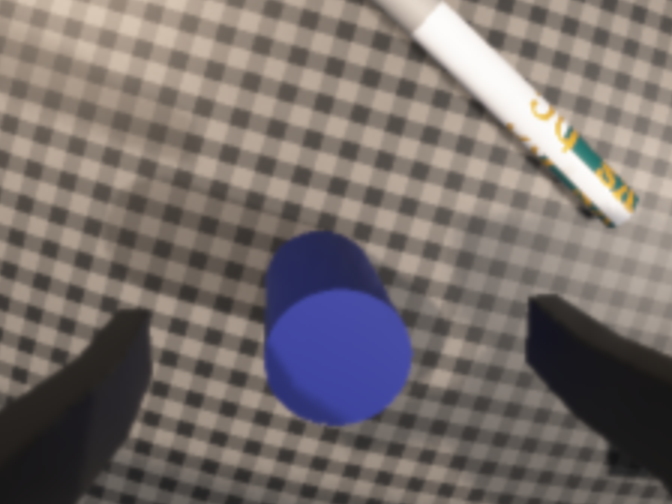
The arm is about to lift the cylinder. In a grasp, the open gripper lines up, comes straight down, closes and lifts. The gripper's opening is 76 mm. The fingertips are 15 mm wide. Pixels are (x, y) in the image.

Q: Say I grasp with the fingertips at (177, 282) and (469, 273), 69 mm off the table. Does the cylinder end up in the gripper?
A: No
